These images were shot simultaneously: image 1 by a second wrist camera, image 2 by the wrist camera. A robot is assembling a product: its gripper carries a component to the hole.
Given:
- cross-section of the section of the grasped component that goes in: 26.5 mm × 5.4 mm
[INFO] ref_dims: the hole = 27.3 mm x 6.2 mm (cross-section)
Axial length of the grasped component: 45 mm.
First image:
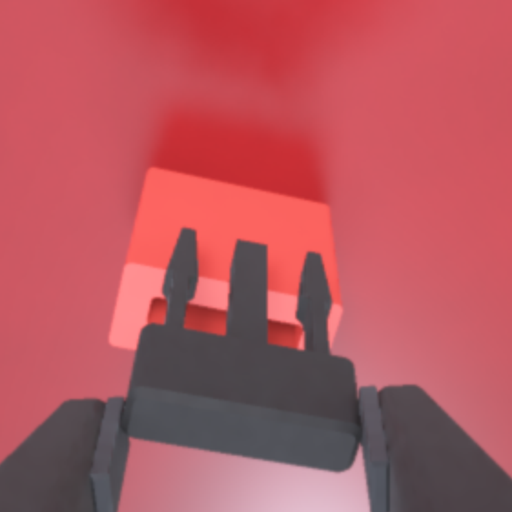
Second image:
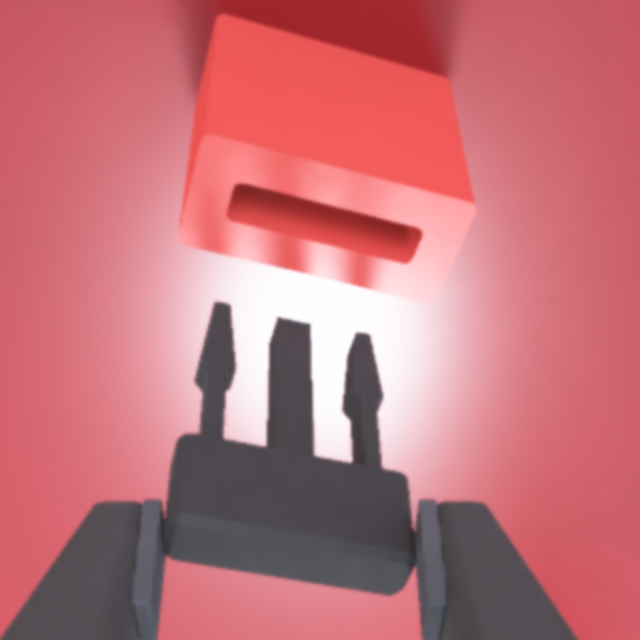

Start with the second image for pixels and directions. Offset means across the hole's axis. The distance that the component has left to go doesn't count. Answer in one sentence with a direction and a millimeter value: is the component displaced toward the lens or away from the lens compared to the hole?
It is displaced 16.1 mm away from the lens.
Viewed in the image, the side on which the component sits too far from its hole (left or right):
Left
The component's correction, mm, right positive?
5.2 mm
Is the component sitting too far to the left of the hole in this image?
Yes
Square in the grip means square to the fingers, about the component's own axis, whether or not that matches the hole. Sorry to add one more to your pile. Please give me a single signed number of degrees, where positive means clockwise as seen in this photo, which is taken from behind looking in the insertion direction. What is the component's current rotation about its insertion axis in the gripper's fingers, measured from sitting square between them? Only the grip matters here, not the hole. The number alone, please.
15
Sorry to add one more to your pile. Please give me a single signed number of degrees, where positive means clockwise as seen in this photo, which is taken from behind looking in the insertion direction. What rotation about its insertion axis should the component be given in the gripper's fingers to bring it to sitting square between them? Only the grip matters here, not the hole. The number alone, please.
-15
